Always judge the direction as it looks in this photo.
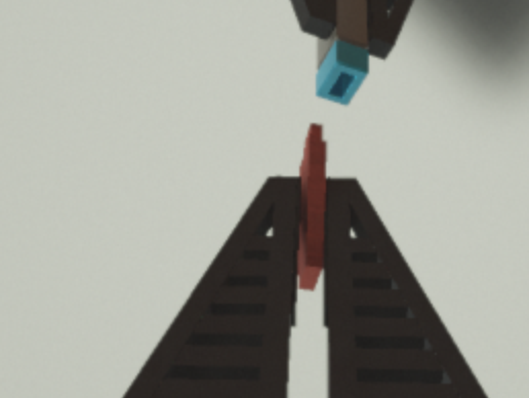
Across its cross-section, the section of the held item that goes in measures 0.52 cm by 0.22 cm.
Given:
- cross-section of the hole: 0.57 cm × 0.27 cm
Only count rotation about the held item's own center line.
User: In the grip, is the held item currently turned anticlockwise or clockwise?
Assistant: clockwise
